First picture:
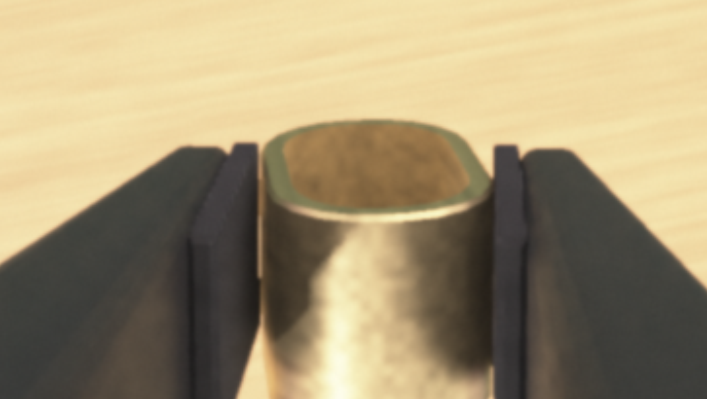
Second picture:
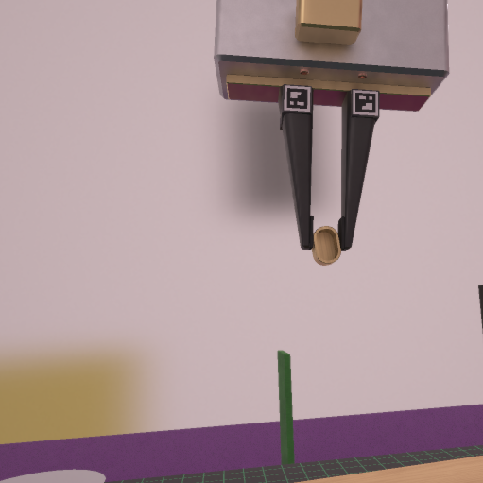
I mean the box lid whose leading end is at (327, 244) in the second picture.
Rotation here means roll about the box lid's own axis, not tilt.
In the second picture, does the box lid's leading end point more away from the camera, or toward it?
Toward
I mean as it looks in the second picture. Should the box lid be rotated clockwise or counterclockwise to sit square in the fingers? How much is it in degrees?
Clockwise, 11 degrees
